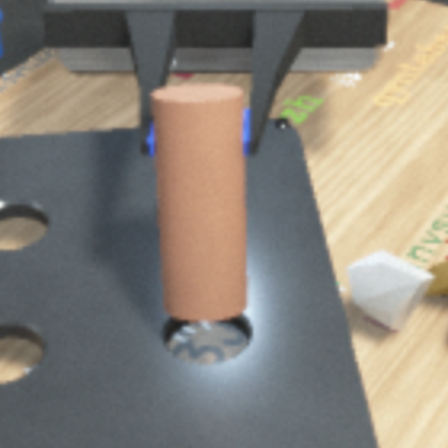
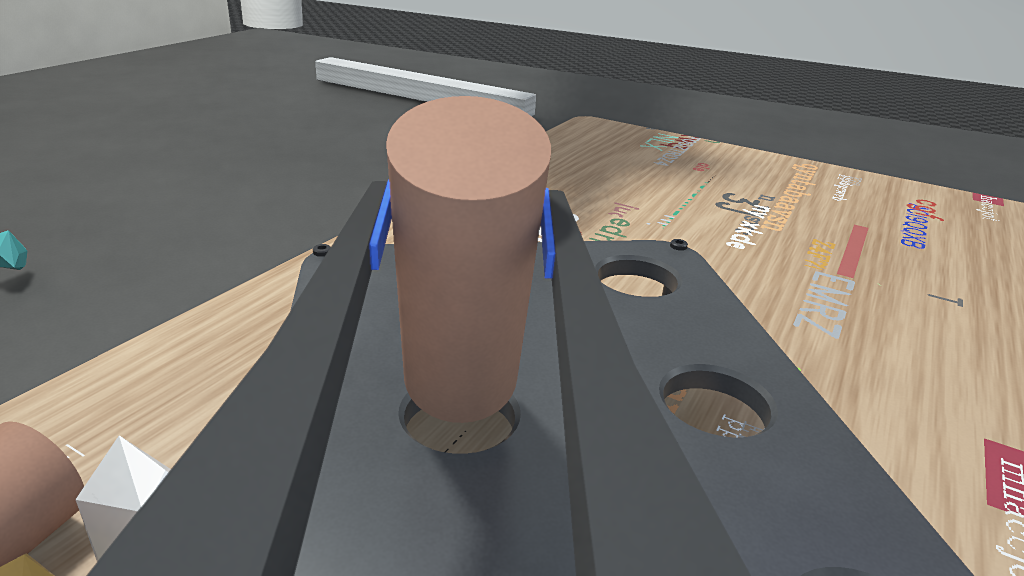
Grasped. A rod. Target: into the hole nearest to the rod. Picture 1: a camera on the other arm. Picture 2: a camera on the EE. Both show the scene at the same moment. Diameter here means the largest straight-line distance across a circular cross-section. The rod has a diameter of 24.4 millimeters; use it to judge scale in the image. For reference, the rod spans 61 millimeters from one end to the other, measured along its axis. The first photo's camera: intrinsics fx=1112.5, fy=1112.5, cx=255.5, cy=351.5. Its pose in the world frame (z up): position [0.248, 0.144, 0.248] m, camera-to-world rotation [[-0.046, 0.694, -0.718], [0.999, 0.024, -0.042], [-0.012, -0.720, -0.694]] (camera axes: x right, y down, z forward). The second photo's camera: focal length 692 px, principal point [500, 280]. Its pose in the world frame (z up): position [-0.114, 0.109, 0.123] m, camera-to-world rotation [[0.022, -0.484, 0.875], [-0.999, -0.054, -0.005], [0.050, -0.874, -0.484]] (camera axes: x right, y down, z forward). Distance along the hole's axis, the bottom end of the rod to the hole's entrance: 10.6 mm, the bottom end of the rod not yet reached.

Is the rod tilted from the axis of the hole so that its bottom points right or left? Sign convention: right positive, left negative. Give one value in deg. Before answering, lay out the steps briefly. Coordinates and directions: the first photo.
Bottom at [205, 305]
50 mm back along its center line: [198, 134]
If it were straight, that would be at [197, 161]
The difference has a component of 3.0 px right
At about 3.77 px/mm, that's 3.0 / 3.77 = 0.8 mm
Its top leans asin(0.8 / 50) = 1° that way, so its bottom points left
Answer: -1
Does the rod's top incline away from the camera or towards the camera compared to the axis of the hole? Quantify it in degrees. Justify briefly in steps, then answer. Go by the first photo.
If it were straight, the rod would be seen about 49° from end-on
It's seen about 69° from end-on
Its top leans 69 - 49 = 20° away from the camera, so its bottom points towards the camera
Answer: Away, 20°
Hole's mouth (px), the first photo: [207, 332]
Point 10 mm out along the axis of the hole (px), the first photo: [205, 307]
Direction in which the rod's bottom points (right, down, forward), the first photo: [0.02, 0.91, 0.40]
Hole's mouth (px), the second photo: [459, 410]
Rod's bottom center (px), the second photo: [460, 372]
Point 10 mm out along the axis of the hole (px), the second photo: [460, 374]
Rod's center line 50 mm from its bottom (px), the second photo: [467, 200]
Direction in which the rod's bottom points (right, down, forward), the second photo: [-0.06, 0.65, 0.75]
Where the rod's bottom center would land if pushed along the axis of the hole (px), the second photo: [459, 410]
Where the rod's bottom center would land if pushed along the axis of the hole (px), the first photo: [207, 332]
